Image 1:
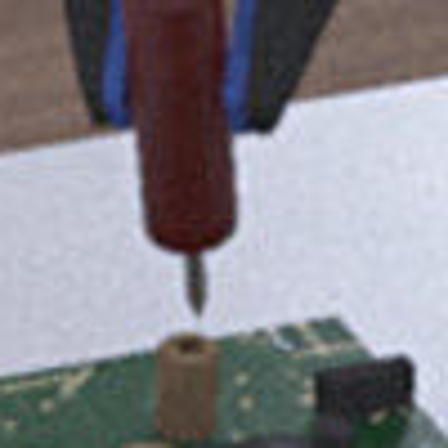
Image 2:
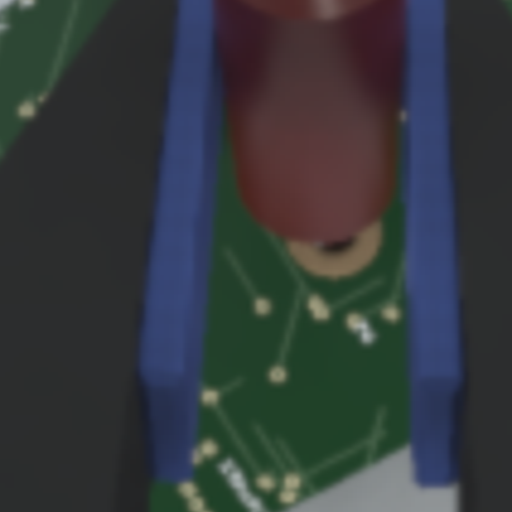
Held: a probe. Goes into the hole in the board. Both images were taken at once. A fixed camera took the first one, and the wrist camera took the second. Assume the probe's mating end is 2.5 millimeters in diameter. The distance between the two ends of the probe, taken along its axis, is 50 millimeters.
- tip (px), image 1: (198, 318)
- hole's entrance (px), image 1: (188, 344)
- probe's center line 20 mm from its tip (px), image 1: (188, 183)
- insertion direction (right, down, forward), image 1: [0.06, 0.84, 0.54]
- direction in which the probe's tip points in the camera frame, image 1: [0.18, 0.61, 0.77]
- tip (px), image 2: (318, 245)
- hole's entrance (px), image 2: (332, 232)
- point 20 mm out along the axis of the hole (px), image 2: (321, 233)
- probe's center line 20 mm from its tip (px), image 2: (314, 142)
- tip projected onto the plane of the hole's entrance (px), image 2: (320, 244)
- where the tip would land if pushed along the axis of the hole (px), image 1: (198, 341)
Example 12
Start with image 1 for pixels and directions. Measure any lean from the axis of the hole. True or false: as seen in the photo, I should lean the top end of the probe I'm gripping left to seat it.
False
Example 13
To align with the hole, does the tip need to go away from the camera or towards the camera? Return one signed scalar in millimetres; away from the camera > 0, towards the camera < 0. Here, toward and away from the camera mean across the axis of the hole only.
-0.8
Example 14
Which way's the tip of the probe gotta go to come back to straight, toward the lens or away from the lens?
Toward
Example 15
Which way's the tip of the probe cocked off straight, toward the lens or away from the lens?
Away
